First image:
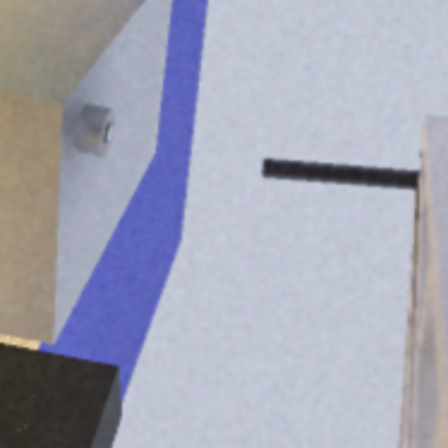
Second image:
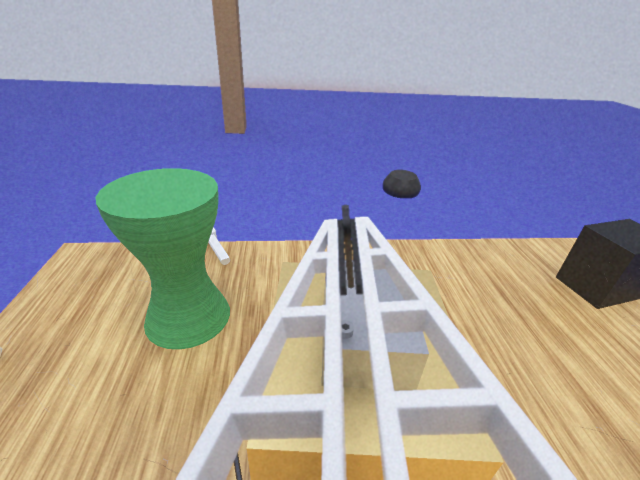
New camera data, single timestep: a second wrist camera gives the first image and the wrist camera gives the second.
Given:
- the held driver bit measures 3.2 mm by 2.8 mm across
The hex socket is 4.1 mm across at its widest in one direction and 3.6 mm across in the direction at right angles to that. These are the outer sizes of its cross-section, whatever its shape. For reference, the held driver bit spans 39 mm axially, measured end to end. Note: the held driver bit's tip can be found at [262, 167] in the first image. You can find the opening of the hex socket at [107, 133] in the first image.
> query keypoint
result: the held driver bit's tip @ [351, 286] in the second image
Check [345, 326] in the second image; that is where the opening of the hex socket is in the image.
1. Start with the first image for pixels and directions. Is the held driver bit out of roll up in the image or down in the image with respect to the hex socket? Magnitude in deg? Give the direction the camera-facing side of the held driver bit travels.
Can't tell exactly from this view: somewhere between 28 degrees up and 15 degrees down. A closer look or another angle would help.

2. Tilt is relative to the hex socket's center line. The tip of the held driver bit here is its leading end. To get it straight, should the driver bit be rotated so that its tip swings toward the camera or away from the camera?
Toward the camera

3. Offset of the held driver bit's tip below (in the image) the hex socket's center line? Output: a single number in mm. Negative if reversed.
0

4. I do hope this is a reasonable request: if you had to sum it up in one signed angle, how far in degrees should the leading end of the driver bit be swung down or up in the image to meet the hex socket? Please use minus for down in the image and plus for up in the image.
+8°

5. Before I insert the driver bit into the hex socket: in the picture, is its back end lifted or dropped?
Lifted
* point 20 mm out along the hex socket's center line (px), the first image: [232, 161]
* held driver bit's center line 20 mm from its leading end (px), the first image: [386, 177]
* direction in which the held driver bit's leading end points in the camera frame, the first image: [-1.00, -0.08, -0.02]
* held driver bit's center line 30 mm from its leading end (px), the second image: [346, 226]
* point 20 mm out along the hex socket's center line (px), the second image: [349, 294]
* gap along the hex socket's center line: 25 mm
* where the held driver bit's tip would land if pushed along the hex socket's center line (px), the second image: [345, 326]
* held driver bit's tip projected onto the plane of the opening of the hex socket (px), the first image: [107, 133]

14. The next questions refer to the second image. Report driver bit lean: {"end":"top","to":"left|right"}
{"end":"top","to":"left"}

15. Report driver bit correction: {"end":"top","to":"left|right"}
{"end":"top","to":"right"}
